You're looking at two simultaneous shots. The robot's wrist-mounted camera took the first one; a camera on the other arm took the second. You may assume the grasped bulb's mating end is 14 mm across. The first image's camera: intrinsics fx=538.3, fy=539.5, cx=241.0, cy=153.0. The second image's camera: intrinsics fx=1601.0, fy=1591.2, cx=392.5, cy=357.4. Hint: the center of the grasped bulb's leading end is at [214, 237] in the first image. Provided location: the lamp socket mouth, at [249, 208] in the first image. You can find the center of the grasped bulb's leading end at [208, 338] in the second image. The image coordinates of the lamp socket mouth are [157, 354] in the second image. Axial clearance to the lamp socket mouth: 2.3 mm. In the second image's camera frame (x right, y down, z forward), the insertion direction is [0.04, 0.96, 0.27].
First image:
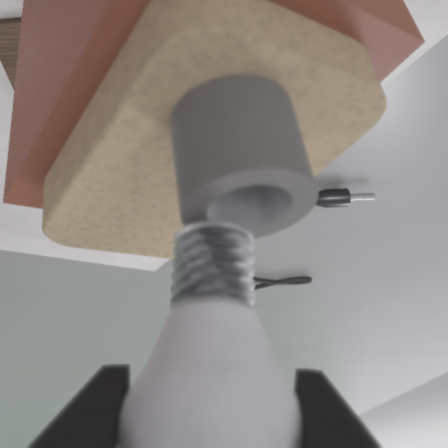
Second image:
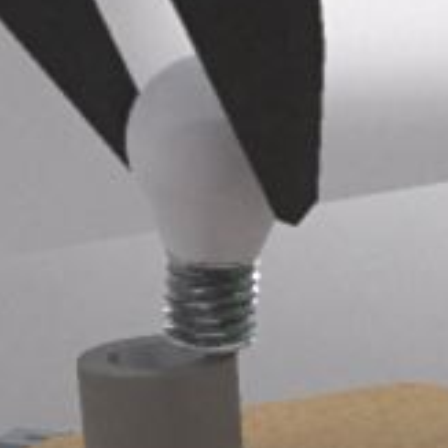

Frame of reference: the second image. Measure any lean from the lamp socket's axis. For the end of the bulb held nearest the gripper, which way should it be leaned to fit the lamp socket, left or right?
left
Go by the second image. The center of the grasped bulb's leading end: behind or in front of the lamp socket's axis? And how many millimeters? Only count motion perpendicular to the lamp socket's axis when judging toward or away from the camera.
1.2 mm in front
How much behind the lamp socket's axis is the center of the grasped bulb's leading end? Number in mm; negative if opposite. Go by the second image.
-1.2
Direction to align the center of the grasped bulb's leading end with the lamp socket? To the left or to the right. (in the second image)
Left
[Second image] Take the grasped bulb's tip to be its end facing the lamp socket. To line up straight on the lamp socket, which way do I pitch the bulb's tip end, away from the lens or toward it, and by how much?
Toward the lens, 6.4°
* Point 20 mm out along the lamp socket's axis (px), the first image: [273, 325]
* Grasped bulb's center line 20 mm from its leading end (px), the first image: [212, 357]
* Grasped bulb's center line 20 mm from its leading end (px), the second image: [214, 208]
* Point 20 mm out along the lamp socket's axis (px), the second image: [146, 222]
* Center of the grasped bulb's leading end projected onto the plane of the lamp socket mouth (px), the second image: [209, 353]
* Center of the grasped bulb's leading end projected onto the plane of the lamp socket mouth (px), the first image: [212, 225]
